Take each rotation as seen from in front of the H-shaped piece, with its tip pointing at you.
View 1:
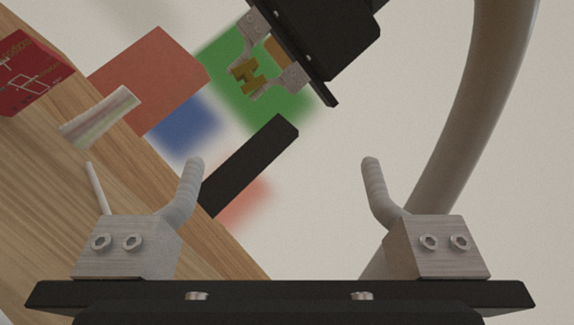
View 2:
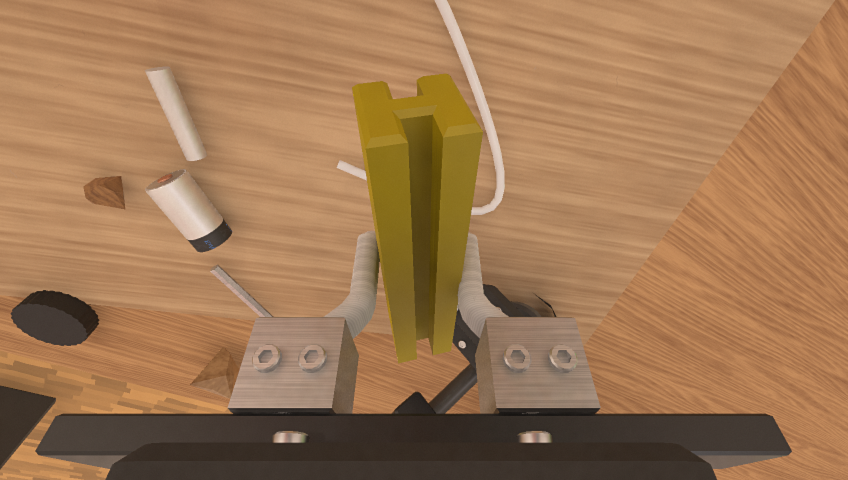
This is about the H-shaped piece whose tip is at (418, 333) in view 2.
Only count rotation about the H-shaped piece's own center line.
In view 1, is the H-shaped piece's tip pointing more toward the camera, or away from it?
toward
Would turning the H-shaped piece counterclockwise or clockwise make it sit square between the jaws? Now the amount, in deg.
13.5° counterclockwise
